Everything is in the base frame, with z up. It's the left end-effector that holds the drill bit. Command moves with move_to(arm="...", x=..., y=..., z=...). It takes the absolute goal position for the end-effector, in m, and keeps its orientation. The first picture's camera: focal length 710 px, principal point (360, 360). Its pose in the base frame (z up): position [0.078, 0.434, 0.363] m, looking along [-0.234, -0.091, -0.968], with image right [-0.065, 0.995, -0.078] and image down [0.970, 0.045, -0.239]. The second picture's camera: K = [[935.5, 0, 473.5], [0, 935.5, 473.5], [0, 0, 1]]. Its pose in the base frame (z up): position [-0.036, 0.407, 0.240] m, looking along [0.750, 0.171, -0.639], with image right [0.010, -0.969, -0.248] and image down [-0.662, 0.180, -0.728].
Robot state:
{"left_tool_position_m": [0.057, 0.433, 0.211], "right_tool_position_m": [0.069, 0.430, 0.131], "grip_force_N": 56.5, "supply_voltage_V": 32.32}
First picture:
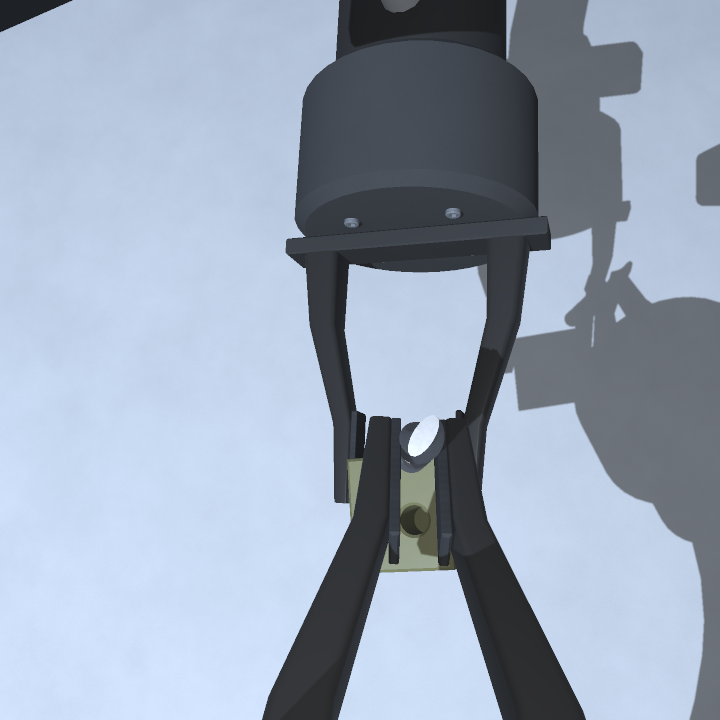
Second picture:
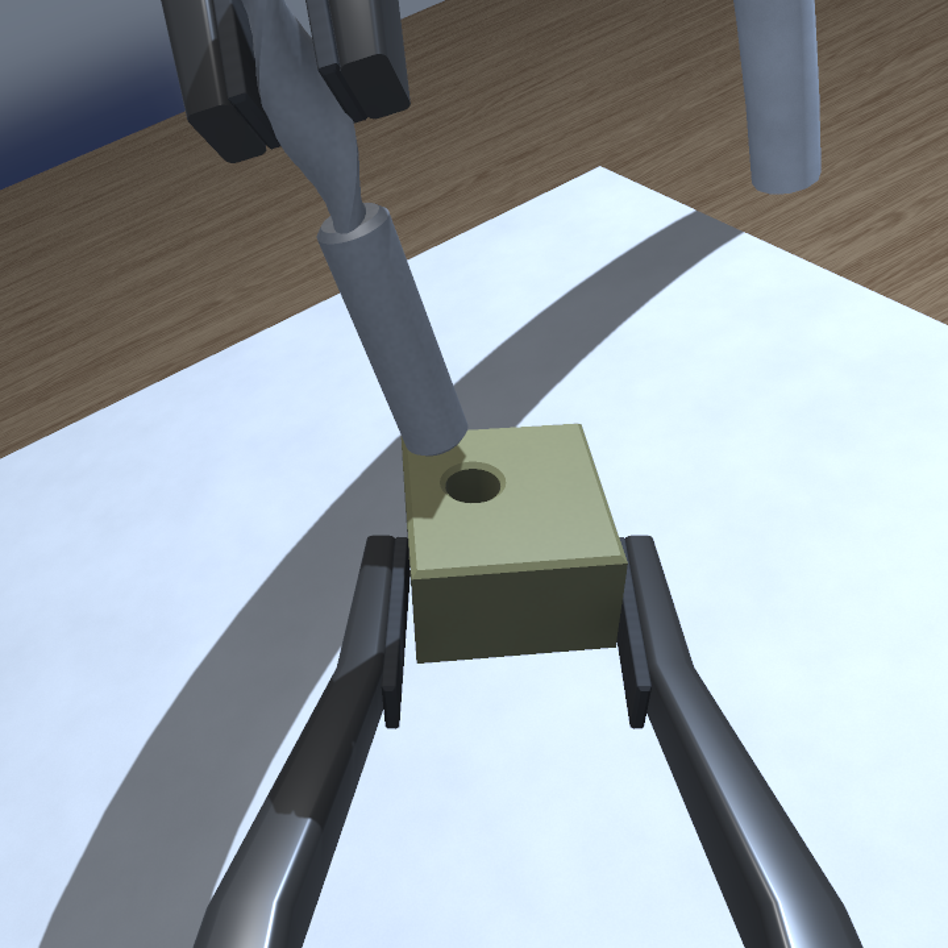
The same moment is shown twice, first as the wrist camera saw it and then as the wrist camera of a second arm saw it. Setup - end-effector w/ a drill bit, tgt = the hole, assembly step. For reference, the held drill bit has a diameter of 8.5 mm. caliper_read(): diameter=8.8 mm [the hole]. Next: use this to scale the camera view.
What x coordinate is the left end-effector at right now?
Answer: 0.057 m

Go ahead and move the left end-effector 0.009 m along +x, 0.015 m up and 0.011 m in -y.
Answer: move_to(arm="left", x=0.066, y=0.422, z=0.226)
